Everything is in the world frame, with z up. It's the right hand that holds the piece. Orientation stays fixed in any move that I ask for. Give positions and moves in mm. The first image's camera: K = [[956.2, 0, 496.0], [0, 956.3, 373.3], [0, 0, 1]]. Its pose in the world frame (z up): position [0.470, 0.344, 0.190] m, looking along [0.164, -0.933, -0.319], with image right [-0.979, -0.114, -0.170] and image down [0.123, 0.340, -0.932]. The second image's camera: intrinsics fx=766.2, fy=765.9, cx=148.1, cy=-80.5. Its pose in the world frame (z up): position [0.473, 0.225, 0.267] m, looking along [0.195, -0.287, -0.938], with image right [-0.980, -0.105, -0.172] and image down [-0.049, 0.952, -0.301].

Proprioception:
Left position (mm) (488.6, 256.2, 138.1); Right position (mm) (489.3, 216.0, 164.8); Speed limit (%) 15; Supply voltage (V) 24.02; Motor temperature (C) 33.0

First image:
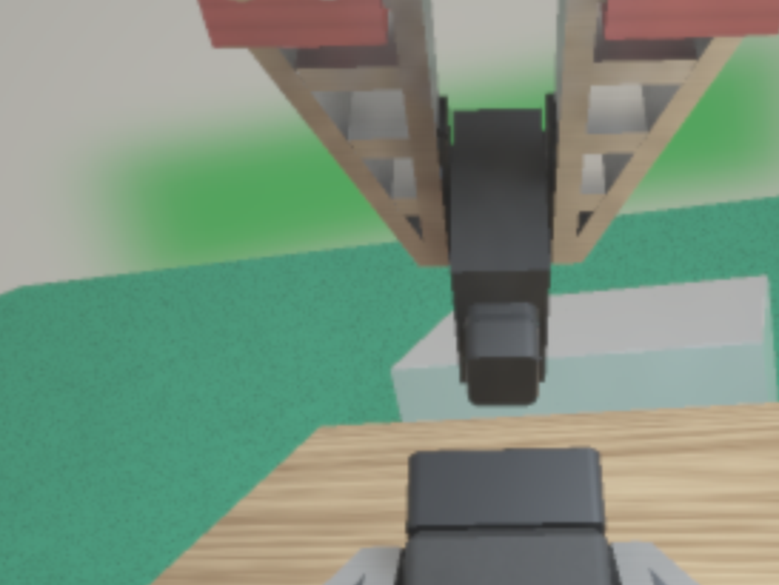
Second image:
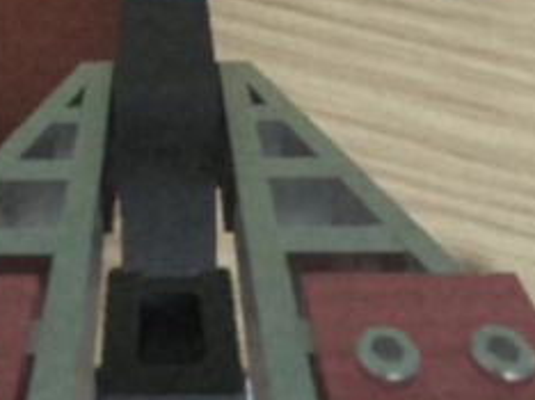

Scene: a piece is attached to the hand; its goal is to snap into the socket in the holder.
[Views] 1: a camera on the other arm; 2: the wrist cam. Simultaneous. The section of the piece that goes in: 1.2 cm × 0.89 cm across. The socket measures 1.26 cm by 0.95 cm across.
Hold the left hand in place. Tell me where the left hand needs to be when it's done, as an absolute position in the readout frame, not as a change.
(488.6, 256.2, 138.1)
